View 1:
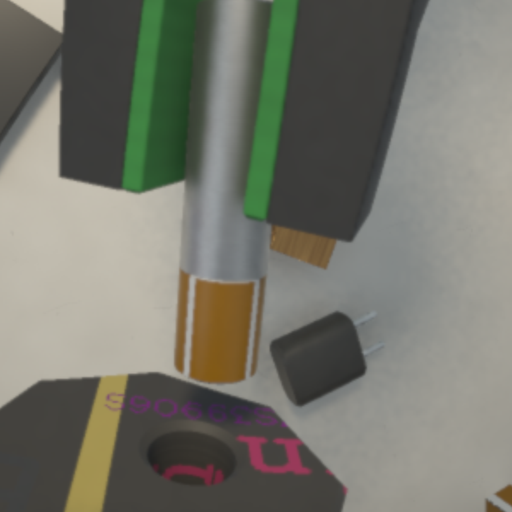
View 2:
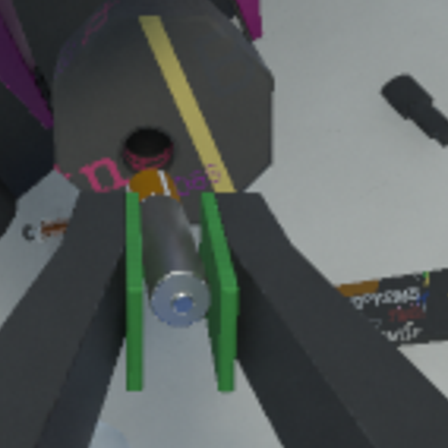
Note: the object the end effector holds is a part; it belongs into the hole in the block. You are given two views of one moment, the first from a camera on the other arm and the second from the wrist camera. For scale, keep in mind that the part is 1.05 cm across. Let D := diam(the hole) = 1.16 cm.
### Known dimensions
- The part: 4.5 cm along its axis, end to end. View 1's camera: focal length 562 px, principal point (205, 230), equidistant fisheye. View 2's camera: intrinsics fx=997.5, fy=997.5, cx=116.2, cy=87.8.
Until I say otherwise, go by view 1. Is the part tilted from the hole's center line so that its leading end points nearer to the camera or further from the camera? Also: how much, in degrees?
nearer, 4 degrees

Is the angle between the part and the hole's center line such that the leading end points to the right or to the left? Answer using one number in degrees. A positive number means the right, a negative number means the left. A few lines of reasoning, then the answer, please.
Leading end at (215, 367)
30 mm back along its center line: (234, 124)
If it were straight, that would be at (251, 127)
The difference has a component of 17.6 px to the left
At about 8.89 px/mm, that's 17.6 / 8.89 = 2.0 mm
Its rear end leans asin(2.0 / 30) = 4° that way, so its leading end points to the right
So: +4

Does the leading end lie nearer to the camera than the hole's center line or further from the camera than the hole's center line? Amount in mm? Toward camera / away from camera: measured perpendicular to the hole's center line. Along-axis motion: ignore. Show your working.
View 1: leading end at (215, 367), hole at (192, 450)
View 2: leading end at (150, 191), hole at (148, 155)
Let g be the gap along the axis, d the offset away from view 1's camera, and s the offset to the right in view 1
s ≈ 1.2 mm
In view 1 it looks 10.8 mm out along the axis: 0.79 g + 0.61 d - 0.01 s = 10.8
In view 2 it looks 7.5 mm out along the axis: 0.33 g + 0.92 d + 0.21 s = 7.5
Solving: g = 10.5 mm, d = 4.1 mm
So: further, 4.1 mm

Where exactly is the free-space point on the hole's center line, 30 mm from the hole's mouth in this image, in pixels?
(226, 225)

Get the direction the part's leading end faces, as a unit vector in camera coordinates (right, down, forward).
[-0.07, 0.98, 0.19]

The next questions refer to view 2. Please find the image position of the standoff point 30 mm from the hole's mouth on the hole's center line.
(153, 208)

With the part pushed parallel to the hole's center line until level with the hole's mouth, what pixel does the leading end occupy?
(149, 174)

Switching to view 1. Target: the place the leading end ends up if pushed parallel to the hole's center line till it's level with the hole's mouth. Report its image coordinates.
(204, 433)

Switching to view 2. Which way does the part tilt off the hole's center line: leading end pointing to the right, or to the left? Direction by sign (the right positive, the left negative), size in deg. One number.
-5

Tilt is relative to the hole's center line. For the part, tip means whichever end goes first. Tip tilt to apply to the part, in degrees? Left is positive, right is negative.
-5°

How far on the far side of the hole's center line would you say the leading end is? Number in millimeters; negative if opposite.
+4.3

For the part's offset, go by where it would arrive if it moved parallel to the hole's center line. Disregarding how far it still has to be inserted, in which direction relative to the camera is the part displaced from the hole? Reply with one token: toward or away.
away
